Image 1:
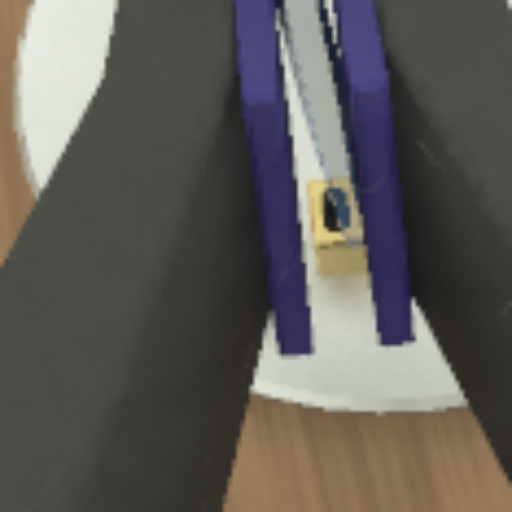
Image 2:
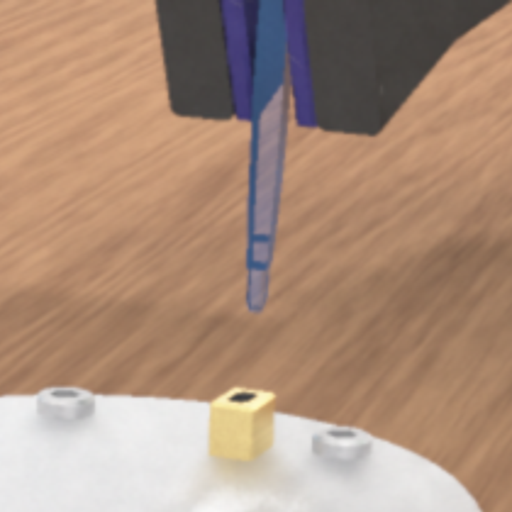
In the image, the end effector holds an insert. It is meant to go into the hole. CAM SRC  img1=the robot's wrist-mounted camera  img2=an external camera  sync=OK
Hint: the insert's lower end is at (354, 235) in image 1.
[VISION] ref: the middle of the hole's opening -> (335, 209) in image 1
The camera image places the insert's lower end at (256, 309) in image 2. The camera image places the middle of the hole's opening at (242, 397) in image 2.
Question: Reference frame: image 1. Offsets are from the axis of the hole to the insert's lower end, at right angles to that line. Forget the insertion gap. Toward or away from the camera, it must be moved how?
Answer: Away from the camera
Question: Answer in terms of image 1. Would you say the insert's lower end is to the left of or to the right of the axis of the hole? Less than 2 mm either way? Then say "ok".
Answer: ok
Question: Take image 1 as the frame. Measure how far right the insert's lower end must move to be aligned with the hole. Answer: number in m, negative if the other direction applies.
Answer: -0.0013
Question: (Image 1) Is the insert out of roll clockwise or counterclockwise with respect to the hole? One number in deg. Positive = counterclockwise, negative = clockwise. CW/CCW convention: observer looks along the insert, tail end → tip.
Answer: 12
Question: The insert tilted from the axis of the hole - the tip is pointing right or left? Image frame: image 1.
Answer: right
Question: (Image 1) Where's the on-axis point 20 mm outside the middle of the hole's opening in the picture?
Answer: (318, 94)
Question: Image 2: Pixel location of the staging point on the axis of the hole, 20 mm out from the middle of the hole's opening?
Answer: (248, 212)
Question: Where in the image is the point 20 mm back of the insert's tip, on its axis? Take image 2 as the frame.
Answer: (269, 125)
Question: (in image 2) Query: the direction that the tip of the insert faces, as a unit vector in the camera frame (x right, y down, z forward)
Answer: [-0.11, 0.92, 0.37]
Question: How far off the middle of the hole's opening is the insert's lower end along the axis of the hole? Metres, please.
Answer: 0.0079 m
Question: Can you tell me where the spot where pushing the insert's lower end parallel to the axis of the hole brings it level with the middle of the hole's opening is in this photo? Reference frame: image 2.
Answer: (254, 380)
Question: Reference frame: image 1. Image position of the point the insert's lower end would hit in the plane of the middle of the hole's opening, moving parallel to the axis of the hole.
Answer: (360, 277)
